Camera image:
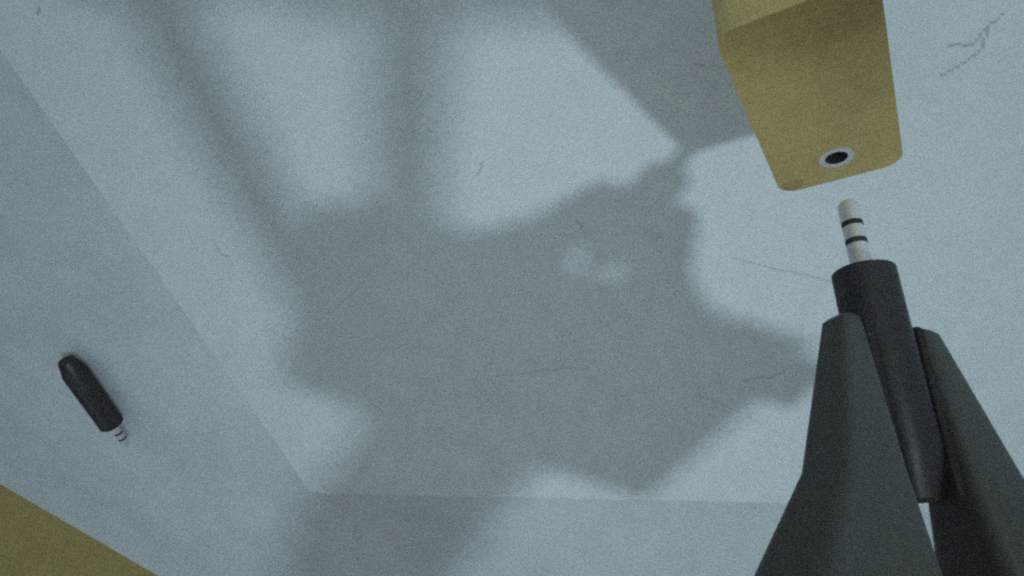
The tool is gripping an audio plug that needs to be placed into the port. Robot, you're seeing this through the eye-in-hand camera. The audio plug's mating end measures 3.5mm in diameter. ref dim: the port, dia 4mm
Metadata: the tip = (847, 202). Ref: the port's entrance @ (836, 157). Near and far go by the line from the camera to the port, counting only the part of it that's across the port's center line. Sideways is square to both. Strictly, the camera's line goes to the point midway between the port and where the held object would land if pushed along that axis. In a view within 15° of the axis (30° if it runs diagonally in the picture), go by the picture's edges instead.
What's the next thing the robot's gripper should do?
It's lined up and straight, so guide it straight in.
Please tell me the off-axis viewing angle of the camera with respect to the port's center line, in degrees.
58.1°
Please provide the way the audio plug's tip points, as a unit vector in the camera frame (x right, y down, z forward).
[0.00, -0.91, 0.42]
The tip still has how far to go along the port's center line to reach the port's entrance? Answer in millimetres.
9.7 mm
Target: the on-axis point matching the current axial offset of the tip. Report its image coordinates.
(846, 202)
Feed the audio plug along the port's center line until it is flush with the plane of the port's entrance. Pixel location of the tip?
(836, 157)
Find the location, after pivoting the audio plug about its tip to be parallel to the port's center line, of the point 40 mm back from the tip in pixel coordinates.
(898, 423)
